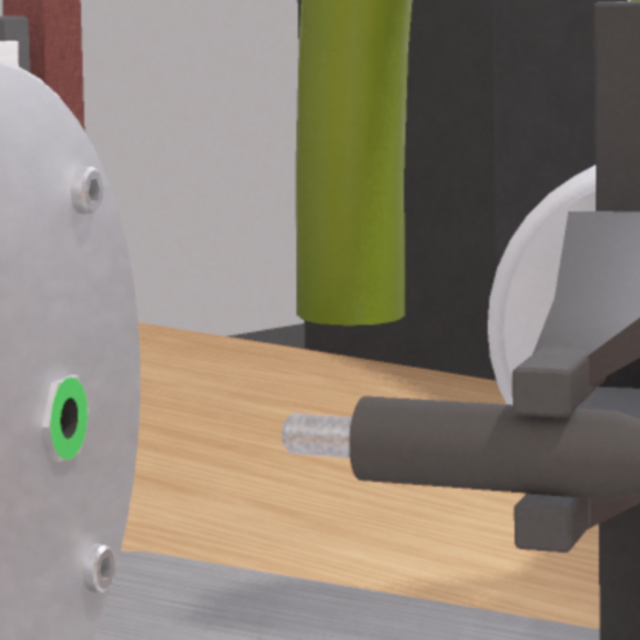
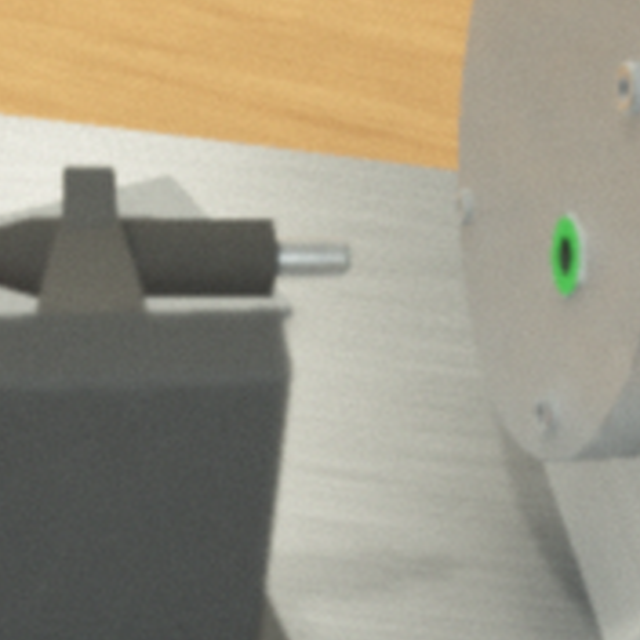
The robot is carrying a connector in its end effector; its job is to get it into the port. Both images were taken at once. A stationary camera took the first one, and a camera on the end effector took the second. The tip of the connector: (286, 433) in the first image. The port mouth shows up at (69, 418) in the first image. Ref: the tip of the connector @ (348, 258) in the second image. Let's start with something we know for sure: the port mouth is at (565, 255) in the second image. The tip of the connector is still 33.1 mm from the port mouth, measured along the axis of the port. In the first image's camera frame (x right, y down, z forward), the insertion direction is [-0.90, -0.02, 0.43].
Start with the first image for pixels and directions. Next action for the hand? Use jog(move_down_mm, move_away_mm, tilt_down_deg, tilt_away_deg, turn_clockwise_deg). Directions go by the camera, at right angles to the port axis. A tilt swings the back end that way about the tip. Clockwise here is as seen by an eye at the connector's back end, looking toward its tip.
jog(0.0, -0.2, 0, 0, 0)
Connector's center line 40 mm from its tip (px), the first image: (576, 453)
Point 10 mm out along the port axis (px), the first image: (132, 422)
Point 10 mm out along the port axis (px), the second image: (502, 256)
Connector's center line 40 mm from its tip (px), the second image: (66, 257)
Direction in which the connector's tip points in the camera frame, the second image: [1.00, 0.01, 0.02]
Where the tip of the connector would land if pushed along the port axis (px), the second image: (565, 256)
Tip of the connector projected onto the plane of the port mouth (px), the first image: (69, 418)
